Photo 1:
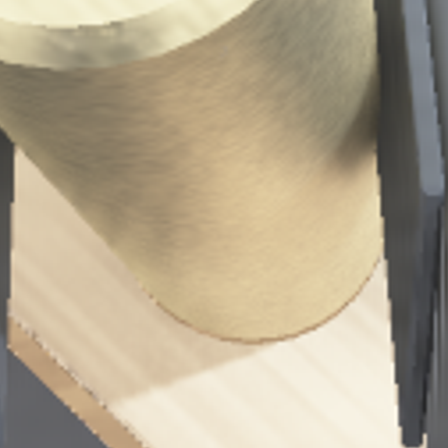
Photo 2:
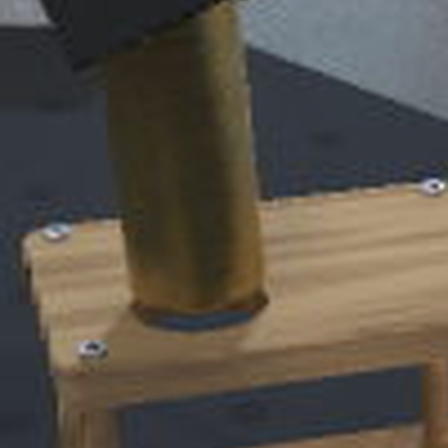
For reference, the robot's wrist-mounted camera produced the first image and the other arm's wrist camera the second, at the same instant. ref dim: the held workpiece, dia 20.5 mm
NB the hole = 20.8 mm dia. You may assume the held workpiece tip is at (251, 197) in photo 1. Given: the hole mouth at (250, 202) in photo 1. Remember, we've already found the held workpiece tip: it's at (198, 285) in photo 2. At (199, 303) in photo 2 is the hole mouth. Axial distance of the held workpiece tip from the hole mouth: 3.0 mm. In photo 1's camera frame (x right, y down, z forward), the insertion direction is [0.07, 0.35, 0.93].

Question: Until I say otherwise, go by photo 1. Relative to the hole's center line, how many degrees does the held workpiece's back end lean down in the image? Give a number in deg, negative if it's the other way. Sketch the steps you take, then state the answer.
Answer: Tip at (251, 197)
50 mm back along its center line: (198, 76)
If it were straight, that would be at (267, 77)
The difference has a component of 2.5 px up in the image
At about 17.58 px/mm, that's 2.5 / 17.58 = 0.1 mm
Its back end leans asin(0.1 / 50) = 0° that way
Answer: 0
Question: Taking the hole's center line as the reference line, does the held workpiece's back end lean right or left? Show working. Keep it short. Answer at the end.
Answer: Tip at (251, 197)
50 mm back along its center line: (198, 76)
If it were straight, that would be at (267, 77)
The difference has a component of 68.8 px left
At about 17.61 px/mm, that's 68.8 / 17.61 = 3.9 mm
Its back end leans asin(3.9 / 50) = 4° that way, so its tip points right
Answer: Left
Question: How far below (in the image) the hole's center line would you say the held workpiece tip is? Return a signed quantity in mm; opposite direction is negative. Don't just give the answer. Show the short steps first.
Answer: Tip at (251, 197), hole at (250, 202)
Gap along the axis ≈ 3.0 mm
Pushed straight in, it lands at (250, 203)
Its miss has a component of 1.1 px down in the image
Scale that way ≈ 13.49 px/mm
Offset = 1.1 / 13.49 = 0.1 mm
Answer: 0.1
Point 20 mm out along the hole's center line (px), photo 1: (255, 162)
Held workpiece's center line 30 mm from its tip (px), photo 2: (176, 99)
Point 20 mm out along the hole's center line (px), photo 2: (191, 178)
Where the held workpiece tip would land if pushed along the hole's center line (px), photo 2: (199, 303)
